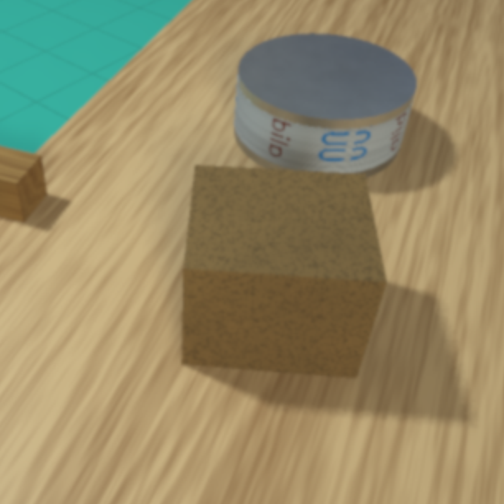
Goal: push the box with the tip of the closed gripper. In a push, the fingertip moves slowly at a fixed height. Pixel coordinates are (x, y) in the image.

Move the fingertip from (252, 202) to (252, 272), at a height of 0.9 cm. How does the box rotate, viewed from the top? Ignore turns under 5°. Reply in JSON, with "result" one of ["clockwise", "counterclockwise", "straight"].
{"result": "counterclockwise"}
